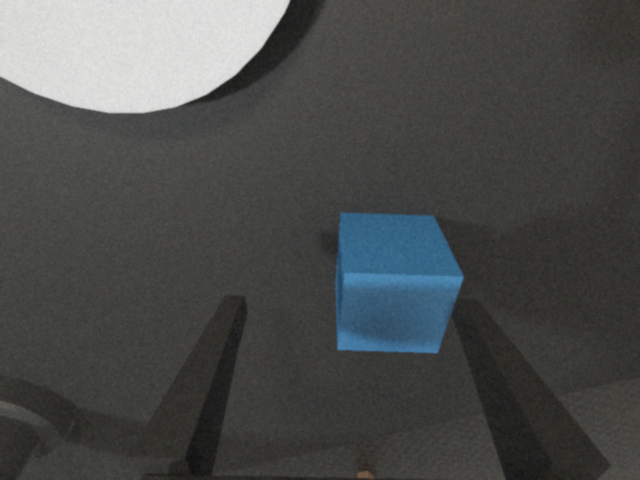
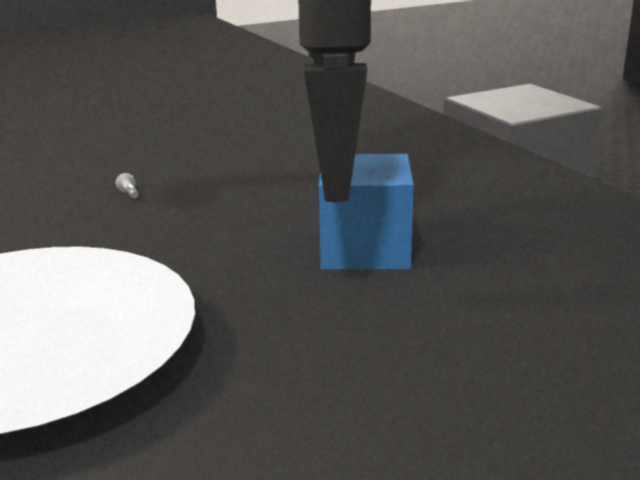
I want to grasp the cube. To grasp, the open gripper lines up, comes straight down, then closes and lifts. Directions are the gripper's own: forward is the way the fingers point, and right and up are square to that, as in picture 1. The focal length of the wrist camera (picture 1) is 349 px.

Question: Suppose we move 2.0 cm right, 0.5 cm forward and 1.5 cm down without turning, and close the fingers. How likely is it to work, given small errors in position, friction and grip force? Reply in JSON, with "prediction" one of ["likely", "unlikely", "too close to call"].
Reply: {"prediction": "unlikely"}

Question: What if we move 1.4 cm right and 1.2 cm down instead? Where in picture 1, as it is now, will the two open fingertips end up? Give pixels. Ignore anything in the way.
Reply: (283, 325) and (481, 328)

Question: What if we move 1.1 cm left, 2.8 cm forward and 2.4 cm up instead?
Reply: (225, 212) and (417, 213)

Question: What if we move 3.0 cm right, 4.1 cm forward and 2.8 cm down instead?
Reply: (324, 286) and (476, 288)

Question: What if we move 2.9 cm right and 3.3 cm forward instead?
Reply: (323, 253) and (495, 255)
